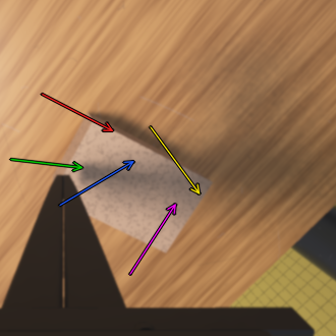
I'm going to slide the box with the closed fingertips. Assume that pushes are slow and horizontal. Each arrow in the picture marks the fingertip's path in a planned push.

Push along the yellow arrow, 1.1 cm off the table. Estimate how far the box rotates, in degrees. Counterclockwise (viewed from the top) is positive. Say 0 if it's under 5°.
-17
